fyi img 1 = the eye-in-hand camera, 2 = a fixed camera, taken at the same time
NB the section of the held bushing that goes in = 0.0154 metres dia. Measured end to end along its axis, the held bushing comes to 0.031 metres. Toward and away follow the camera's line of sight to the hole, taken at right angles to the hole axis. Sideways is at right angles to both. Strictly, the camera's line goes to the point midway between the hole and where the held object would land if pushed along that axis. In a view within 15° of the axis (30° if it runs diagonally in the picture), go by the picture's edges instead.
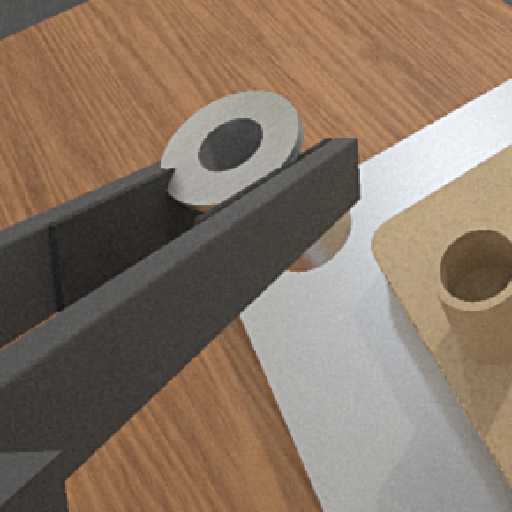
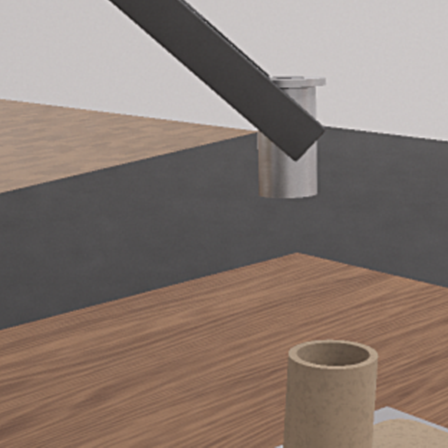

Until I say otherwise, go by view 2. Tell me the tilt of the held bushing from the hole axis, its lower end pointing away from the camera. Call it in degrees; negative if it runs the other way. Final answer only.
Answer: -3
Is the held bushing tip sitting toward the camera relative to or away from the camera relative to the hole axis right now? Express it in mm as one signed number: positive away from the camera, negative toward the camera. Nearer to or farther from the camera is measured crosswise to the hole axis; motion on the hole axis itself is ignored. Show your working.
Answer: View 2: lower end at (288, 193), hole at (333, 353)
View 1: lower end at (311, 232), hole at (478, 264)
Let g be the gap along the axis, d the offset away from view 2's camera, and s the offset to the right in view 2
s ≈ -14.1 mm
In view 2 it looks 41.7 mm out along the axis: 0.95 g + 0.32 d + 0.01 s = 41.7
In view 1 it looks -27.5 mm across the axis (right is positive): -0.87 d + 0.49 s = -27.5
Solving: g = 36.1 mm, d = 23.7 mm
So: 23.7
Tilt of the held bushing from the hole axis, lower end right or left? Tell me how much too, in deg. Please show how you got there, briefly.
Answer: Lower end at (288, 193)
30 mm back along its center line: (286, 82)
If it were straight, that would be at (294, 82)
The difference has a component of 8.1 px left
At about 3.83 px/mm, that's 8.1 / 3.83 = 2.1 mm
Its tail end leans asin(2.1 / 30) = 4° that way, so its lower end points right
So: Right, 4°
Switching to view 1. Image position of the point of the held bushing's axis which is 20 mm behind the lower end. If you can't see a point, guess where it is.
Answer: (263, 180)
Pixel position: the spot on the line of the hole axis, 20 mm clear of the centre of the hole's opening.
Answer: (465, 221)
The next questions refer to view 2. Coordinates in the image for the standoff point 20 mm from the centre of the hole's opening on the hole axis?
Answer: (338, 277)
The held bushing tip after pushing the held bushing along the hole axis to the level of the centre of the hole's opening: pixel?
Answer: (280, 324)
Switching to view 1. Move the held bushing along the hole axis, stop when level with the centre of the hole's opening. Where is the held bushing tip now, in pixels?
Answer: (362, 312)
